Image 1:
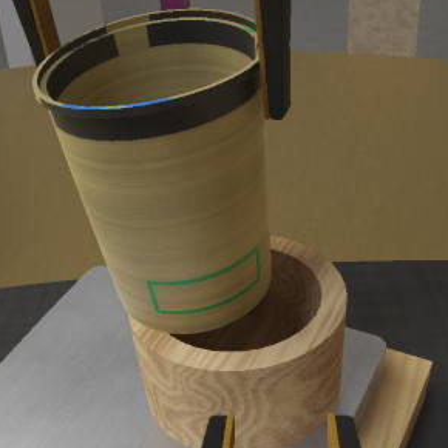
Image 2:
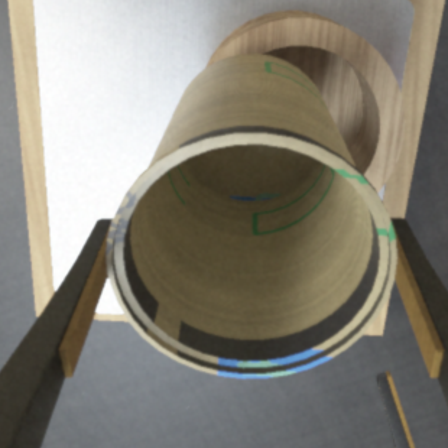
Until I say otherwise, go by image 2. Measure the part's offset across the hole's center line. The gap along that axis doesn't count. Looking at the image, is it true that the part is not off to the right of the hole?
Yes

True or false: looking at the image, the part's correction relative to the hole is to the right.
True

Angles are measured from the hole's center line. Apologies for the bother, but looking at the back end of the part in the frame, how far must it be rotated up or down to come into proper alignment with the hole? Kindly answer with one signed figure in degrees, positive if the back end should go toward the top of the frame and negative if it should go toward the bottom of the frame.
+7°

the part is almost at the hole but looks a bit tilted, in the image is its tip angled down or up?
its tip is angled up.
